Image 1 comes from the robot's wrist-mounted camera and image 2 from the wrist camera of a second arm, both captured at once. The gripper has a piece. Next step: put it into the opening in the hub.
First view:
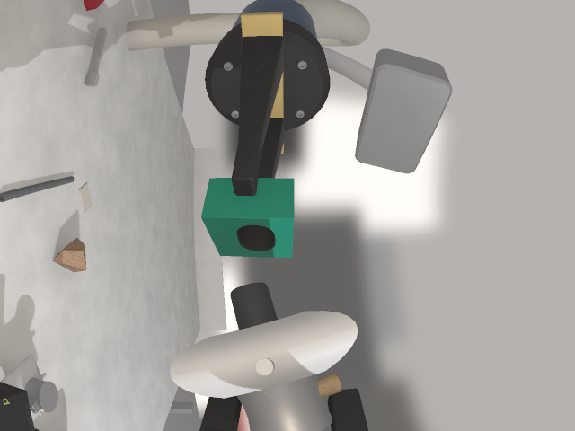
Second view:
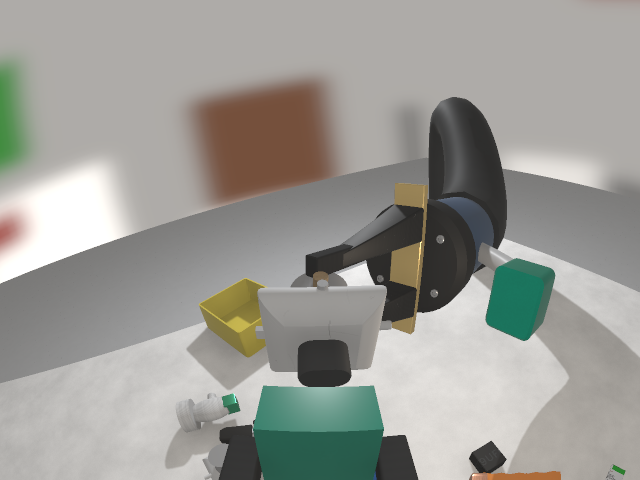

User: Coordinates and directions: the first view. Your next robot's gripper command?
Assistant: Swing the piece's tail end 18° to the left, pivoting on its tip. Shift the piece 1 mm to the right and 1 mm away from the viewer. Then push it straight in.

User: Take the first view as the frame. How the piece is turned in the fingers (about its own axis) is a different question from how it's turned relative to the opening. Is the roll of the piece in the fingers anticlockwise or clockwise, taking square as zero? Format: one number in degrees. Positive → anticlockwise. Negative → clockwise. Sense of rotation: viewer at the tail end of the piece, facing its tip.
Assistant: 0

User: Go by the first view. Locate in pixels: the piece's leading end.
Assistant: [249, 291]

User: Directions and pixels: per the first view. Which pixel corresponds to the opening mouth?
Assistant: [256, 239]

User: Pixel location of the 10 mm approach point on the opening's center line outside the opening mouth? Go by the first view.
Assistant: [254, 266]

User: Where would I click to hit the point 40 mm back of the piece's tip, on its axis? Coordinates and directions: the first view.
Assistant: [287, 415]

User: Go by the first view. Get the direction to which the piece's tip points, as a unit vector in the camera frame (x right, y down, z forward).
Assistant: [-0.29, -0.83, 0.47]

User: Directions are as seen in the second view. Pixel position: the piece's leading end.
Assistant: [325, 379]

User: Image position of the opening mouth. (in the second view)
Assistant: [321, 418]

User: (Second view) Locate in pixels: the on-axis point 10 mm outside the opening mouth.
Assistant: [321, 395]

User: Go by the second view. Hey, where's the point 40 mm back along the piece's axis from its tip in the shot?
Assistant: [319, 300]

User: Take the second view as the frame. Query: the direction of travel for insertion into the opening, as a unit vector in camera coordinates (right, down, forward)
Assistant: [0.00, 0.24, -0.97]

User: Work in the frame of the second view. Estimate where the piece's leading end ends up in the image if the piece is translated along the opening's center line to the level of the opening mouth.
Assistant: [326, 420]

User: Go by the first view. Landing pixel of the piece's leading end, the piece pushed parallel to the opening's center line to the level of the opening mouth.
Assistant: [254, 237]

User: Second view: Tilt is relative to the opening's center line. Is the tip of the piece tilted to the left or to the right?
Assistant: The tip is tilted to the right.

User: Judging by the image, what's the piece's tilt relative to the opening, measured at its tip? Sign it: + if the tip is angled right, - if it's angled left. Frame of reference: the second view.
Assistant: 2°
